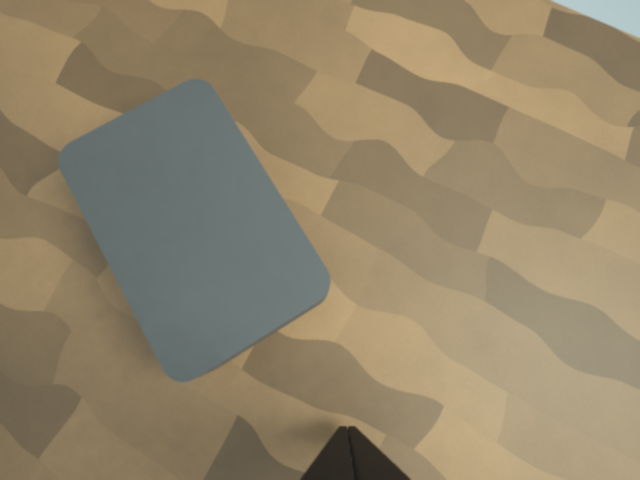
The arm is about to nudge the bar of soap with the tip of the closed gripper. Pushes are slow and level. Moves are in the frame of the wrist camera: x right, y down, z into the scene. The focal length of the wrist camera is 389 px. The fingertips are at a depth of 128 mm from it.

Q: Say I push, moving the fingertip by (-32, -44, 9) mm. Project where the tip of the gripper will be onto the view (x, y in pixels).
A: (253, 302)

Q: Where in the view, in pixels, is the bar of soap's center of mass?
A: (201, 227)

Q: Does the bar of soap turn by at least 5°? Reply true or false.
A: false

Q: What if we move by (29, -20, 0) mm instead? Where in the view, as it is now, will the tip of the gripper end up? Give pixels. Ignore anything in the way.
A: (436, 380)
